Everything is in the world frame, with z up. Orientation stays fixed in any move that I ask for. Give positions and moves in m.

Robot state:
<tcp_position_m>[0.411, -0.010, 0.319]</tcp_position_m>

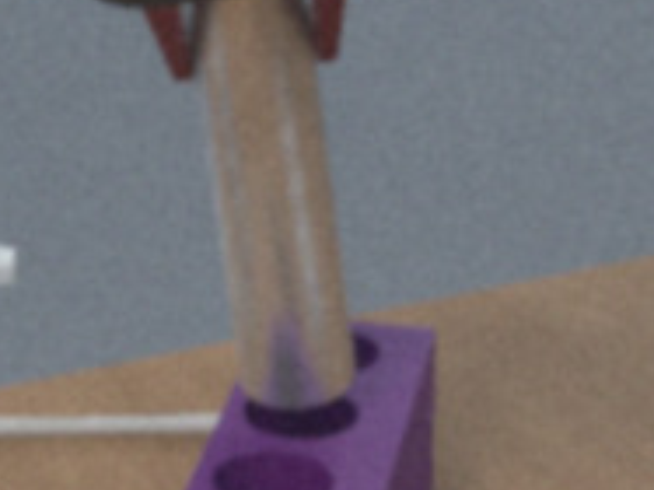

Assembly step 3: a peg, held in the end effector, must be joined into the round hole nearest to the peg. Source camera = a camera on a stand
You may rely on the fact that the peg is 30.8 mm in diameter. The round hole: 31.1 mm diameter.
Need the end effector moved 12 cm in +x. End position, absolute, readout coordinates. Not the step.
[0.531, -0.010, 0.319]
